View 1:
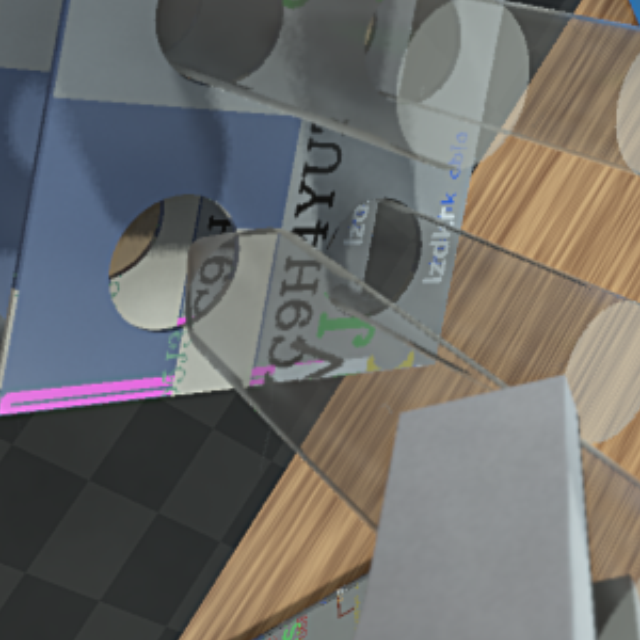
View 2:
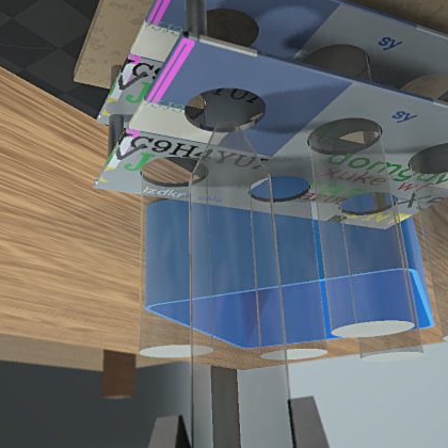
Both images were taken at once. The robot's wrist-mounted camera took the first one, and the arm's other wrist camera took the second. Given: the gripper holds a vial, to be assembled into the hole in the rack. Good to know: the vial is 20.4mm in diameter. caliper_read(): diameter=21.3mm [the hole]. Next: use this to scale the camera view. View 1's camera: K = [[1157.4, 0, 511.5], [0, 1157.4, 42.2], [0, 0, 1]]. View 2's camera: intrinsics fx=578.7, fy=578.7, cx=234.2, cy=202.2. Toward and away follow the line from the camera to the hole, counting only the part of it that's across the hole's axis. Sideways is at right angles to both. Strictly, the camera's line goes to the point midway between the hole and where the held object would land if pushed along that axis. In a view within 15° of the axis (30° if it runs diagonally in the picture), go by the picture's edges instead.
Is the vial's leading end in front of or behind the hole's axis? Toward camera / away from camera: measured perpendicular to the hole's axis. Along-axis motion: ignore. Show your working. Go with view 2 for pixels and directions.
View 2: leading end at [227, 123], hole at [225, 111]
View 1: leading end at [203, 253], hole at [176, 263]
Let g be the gap along the axis, d the offset away from view 2's camera, and s the offset to the right in view 2
s ≈ 0.2 mm
In view 2 it looks 3.2 mm out along the axis: 0.84 g + 0.54 d = 3.2
In view 1 it looks -3.3 mm across the axis (down is positive): -0.81 d - 0.58 s = -3.3
Solving: g = 1.3 mm, d = 3.9 mm
=> behind
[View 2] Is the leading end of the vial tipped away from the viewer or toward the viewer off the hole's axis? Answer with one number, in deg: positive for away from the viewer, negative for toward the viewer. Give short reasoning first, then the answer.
If it were straight, the vial would be seen about 59° from end-on
It's seen about 52° from end-on
Its rear end leans 59 - 52 = 7° toward the viewer, so its leading end points away from the viewer
=> +7
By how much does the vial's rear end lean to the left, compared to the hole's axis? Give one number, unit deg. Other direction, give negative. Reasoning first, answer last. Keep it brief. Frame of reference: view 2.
Leading end at [227, 123]
50 mm back along its center line: [236, 303]
If it were straight, that would be at [237, 310]
The difference has a component of 0.5 px to the left
At about 4.42 px/mm, that's 0.5 / 4.42 = 0.1 mm
Its rear end leans asin(0.1 / 50) = 0° that way
=> 0
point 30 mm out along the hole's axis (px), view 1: [287, 330]
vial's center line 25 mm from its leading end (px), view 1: [277, 316]
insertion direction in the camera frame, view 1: [-0.69, -0.16, 0.71]
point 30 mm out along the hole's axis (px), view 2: [231, 218]
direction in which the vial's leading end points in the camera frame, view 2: [-0.05, -0.86, 0.50]
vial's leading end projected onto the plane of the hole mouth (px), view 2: [226, 119]
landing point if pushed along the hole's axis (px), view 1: [199, 250]
